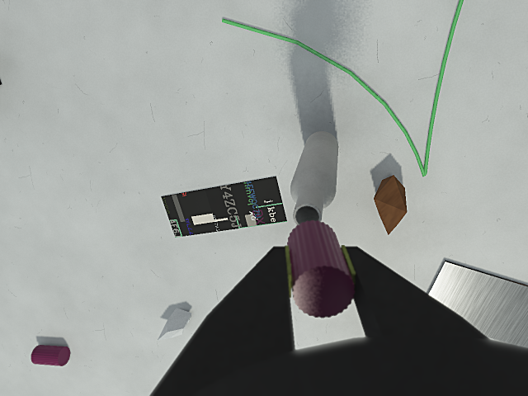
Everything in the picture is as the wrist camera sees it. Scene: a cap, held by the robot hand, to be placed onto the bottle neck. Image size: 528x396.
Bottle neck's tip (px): [307, 216]
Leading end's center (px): [312, 242]
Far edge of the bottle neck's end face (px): [305, 229]
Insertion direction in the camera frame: [0.20, -0.36, 0.91]
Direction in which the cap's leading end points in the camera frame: [0.02, -0.36, 0.93]
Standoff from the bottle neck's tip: 24.0 mm
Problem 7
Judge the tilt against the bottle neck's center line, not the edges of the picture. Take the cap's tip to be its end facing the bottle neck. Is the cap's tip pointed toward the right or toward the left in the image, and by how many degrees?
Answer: Toward the left, 10°
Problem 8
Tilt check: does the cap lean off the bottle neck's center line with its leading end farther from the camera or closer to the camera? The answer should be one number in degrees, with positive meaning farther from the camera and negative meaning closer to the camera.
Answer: 2
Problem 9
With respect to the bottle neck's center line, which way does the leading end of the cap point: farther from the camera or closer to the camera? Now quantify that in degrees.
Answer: Farther, 2°
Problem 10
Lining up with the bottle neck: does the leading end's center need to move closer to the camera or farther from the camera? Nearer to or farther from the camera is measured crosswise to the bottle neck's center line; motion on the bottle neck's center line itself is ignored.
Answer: Farther
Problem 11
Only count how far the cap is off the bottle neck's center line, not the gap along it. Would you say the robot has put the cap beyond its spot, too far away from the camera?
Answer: No
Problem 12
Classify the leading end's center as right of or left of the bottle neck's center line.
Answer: Right
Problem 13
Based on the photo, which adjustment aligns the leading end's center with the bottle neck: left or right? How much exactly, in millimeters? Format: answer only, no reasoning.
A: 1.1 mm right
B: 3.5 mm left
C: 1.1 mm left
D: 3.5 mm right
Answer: B
